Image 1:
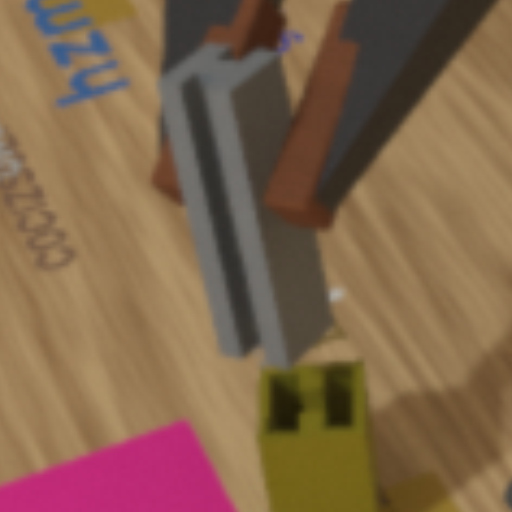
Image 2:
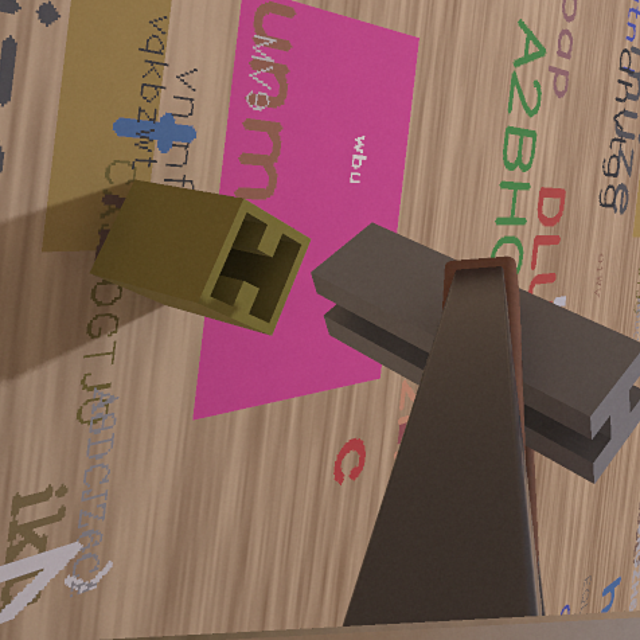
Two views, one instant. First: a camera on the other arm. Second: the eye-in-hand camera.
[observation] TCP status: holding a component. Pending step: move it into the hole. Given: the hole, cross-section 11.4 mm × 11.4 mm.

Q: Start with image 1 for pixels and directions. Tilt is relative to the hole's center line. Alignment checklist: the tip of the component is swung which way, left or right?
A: right
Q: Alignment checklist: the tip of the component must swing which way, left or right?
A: left
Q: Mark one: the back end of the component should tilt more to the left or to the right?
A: right
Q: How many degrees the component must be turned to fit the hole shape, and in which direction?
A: 31° counterclockwise
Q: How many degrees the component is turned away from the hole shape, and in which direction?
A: 31° clockwise
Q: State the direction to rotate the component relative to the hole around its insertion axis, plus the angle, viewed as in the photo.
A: counterclockwise, 31°
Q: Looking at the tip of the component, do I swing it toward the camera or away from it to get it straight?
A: Away
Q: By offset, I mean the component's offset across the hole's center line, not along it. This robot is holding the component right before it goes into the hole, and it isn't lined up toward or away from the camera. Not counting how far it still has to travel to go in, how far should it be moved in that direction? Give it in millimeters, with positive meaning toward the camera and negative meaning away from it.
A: -1.6 mm
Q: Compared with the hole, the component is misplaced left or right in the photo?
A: Left
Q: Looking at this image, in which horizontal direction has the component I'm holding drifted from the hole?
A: To the left.
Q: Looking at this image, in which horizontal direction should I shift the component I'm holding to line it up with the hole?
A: To the right.
